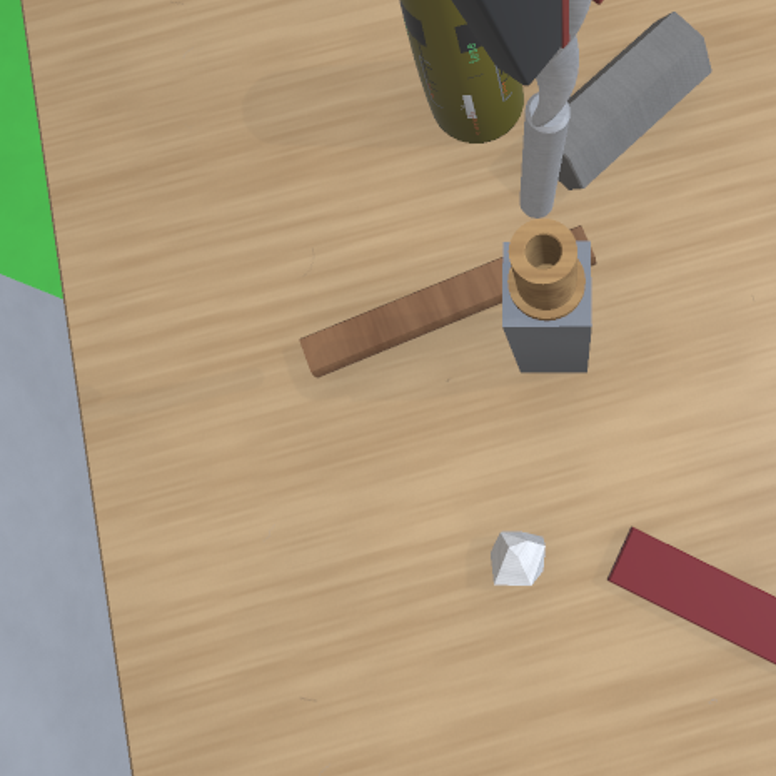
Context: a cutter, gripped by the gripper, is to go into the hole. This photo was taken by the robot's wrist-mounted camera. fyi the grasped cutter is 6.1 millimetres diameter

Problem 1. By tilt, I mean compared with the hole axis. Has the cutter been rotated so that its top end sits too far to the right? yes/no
yes
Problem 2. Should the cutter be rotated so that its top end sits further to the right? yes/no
no
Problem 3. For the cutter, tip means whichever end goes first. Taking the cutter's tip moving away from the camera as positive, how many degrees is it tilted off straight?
3°
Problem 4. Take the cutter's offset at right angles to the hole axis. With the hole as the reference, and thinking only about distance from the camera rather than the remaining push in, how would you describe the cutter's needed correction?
Closer to the camera
